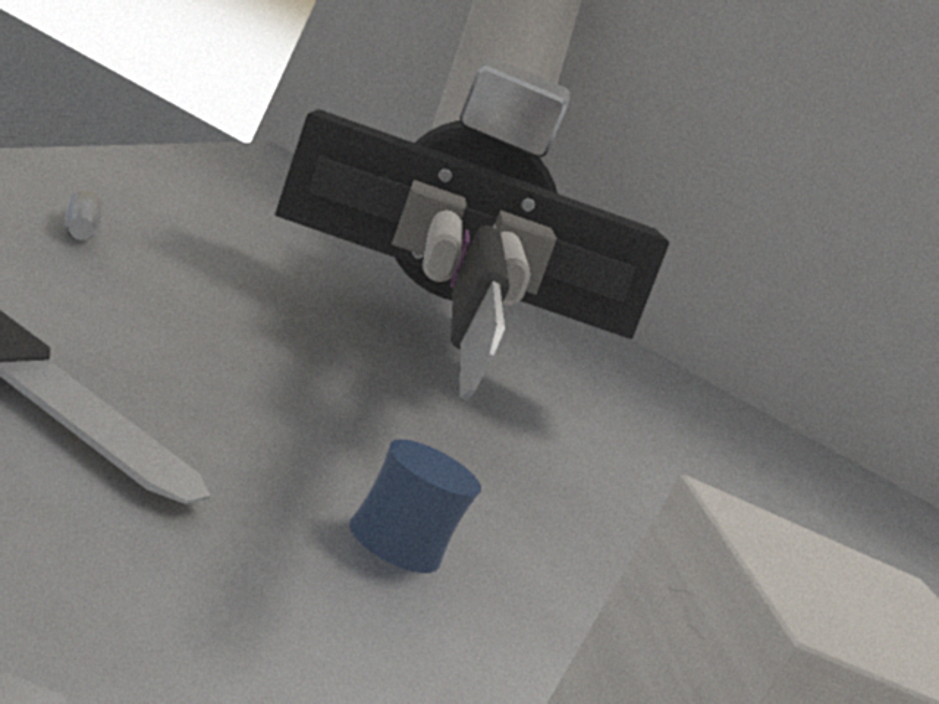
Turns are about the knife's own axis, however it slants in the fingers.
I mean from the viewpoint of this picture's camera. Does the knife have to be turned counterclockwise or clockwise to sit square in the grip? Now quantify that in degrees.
Counterclockwise, 7.1°
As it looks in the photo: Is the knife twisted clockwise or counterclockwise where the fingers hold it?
Clockwise
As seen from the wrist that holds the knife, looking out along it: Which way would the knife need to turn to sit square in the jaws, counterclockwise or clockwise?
Clockwise
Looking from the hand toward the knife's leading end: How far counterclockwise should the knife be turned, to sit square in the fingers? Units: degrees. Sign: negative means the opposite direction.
-7.1
